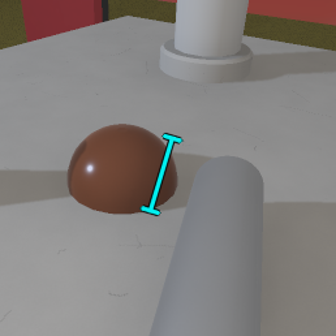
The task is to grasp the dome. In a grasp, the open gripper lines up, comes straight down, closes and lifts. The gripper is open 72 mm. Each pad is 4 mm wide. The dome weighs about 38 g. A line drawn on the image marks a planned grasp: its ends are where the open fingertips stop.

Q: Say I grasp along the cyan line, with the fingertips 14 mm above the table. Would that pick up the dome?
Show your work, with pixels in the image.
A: Open fingertips: (150, 210) and (172, 138)
Way in: clear.
The fingers overlap it by 9 mm from their tips.
They only catch its edge, so the first finger pushes it aside.
Answer: No.
